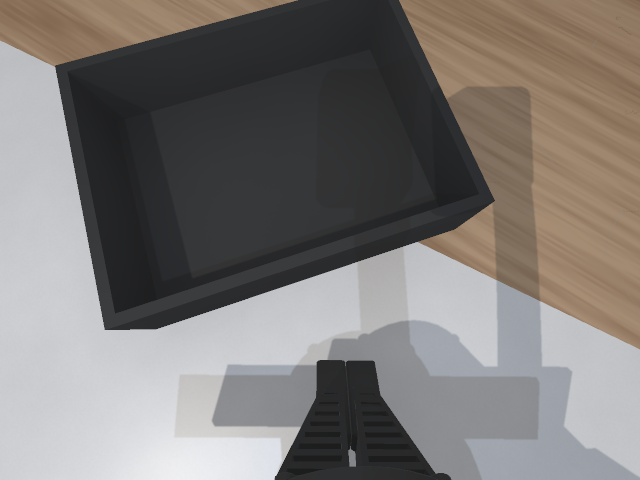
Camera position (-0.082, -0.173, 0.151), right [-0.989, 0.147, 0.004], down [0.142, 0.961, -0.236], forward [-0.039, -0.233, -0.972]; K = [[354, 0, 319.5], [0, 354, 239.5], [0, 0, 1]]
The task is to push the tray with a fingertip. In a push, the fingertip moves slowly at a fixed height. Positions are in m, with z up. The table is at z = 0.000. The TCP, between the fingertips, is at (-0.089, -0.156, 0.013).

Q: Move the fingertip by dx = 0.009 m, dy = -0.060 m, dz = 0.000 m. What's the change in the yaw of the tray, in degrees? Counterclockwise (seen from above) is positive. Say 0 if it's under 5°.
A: 0
